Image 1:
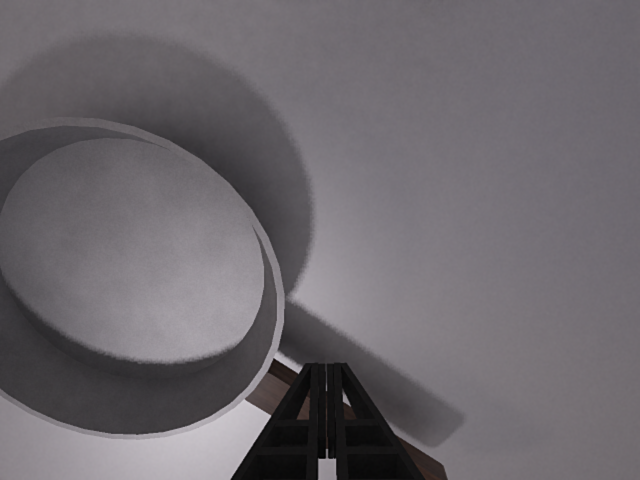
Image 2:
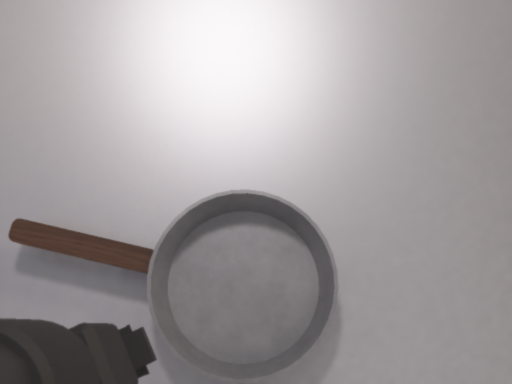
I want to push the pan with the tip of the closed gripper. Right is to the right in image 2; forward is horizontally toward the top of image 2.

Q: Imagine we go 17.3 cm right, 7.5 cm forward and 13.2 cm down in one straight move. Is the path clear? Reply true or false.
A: false
